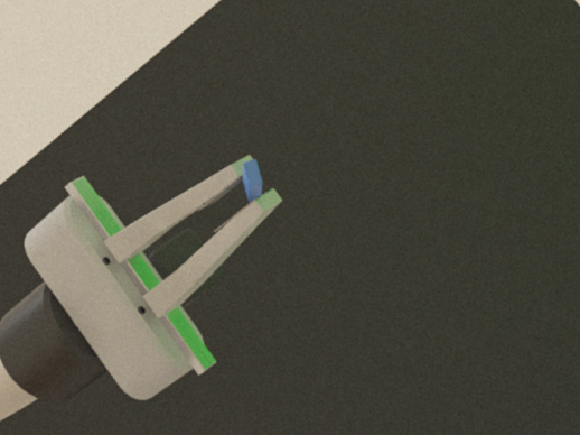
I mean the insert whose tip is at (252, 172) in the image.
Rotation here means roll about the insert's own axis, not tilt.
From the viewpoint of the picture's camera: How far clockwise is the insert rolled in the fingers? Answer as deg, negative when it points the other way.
21
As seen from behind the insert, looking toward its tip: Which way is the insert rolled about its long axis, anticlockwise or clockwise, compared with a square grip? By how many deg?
21° anticlockwise
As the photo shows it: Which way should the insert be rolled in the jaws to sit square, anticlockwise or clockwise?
Anticlockwise
